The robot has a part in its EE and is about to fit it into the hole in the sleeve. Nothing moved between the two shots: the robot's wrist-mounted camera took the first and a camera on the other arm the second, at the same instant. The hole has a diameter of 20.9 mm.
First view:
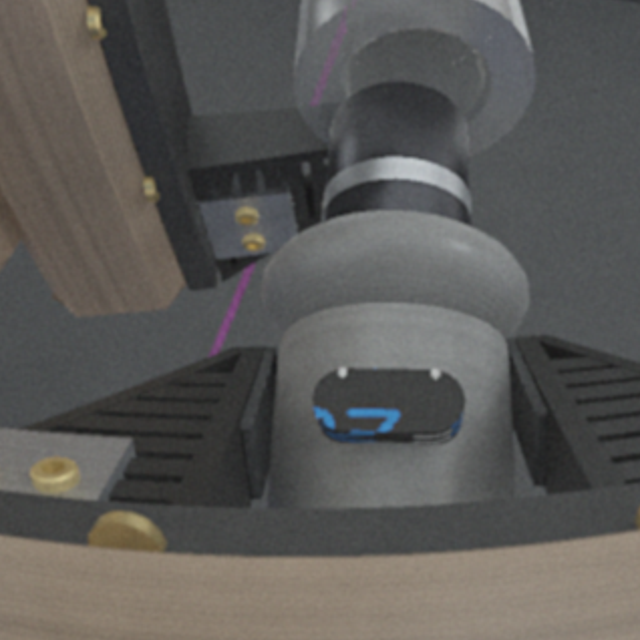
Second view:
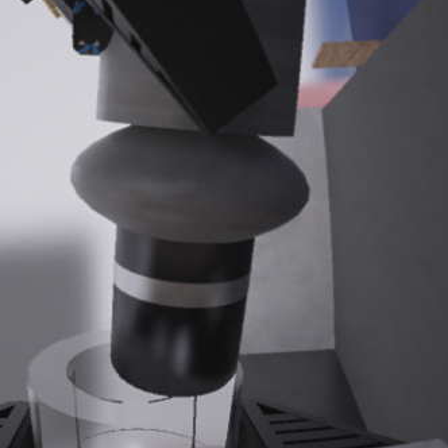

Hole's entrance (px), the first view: (415, 88)
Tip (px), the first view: (399, 126)
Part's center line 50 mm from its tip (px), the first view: (392, 450)
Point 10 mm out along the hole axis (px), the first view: (419, 137)
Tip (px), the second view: (173, 364)
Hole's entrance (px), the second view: (134, 367)
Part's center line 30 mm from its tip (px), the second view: (190, 178)
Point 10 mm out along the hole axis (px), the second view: (134, 311)
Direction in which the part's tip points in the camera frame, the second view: [-0.08, 0.95, 0.29]
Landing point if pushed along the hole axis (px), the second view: (173, 373)
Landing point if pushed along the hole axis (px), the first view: (399, 119)
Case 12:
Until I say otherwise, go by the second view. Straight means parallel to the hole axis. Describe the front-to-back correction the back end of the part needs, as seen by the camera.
Leaning away from the camera
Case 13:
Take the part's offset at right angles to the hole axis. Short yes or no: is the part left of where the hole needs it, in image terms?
No
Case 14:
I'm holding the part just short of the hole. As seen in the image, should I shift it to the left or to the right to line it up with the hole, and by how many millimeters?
To the left, 6.3 mm
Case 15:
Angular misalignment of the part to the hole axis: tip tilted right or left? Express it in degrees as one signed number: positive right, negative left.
-4
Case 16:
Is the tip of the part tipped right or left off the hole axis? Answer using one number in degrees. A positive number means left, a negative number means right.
4
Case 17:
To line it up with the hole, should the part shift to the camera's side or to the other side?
the other side
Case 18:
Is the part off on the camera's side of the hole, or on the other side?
the camera's side
